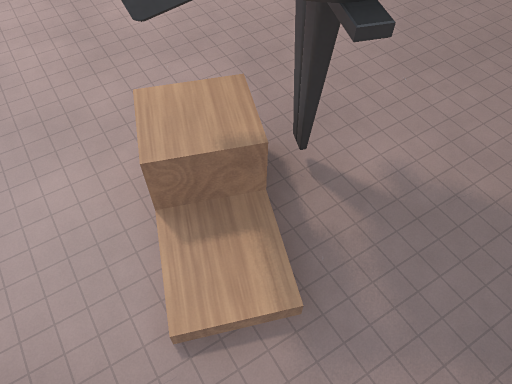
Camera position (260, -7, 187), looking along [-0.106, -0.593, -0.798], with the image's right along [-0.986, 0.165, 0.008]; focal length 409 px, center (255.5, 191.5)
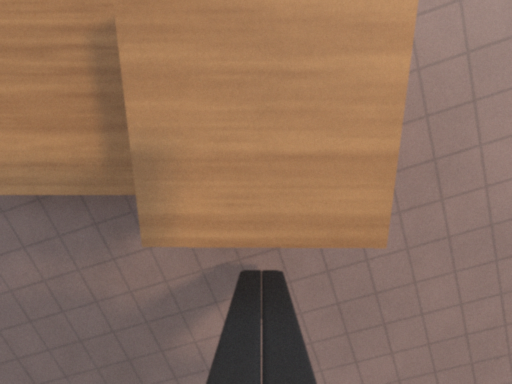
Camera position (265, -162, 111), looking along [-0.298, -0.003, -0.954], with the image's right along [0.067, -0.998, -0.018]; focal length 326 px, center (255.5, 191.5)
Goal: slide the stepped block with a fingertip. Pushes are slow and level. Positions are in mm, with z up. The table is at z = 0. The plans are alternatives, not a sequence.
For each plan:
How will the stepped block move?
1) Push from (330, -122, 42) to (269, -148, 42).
It slides along with almost no turn.
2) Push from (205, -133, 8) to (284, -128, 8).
It slides, and turns clockwise by about 45° (seen from above).
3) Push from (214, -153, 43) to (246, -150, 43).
It slides along with almost no turn.
